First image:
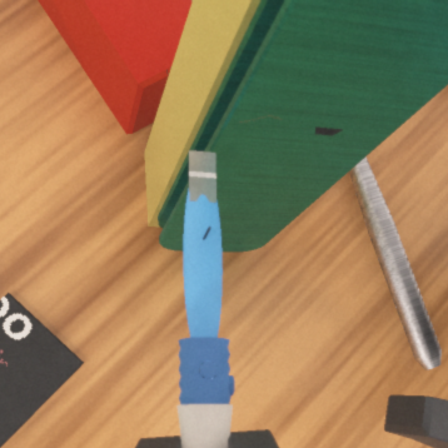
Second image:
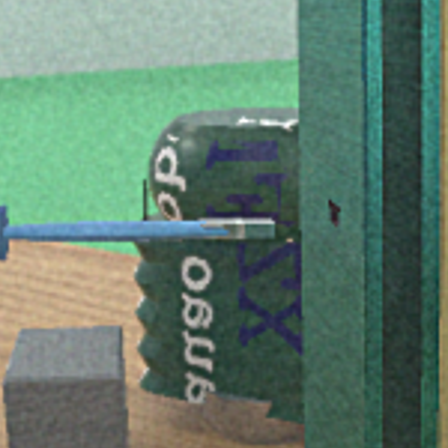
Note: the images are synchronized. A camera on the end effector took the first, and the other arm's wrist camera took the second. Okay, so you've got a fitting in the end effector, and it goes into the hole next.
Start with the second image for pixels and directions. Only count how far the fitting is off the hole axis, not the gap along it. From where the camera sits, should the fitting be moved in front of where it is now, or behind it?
in front

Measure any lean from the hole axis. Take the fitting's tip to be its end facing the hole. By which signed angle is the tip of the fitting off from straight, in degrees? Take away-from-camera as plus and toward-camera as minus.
-3°

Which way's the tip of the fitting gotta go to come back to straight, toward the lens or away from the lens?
Away

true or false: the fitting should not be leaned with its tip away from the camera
false

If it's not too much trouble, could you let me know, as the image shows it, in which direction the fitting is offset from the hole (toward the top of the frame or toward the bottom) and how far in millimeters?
Toward the bottom of the frame, 1.1 mm

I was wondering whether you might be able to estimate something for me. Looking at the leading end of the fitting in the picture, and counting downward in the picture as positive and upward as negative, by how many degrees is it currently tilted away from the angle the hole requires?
+2°

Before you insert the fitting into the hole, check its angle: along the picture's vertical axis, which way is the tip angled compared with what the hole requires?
Down

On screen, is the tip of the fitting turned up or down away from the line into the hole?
down
